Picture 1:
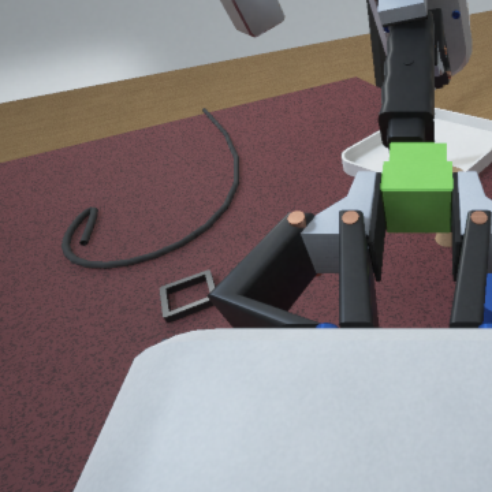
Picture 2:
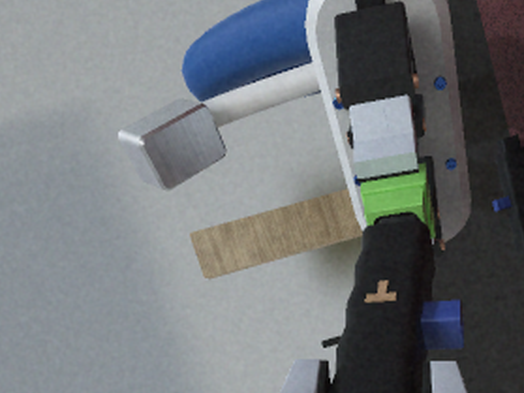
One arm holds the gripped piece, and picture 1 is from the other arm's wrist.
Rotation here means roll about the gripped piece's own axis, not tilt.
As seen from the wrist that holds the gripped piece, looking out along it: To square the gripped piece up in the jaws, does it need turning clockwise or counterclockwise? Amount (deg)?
10° clockwise

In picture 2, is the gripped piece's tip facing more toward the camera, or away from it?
away
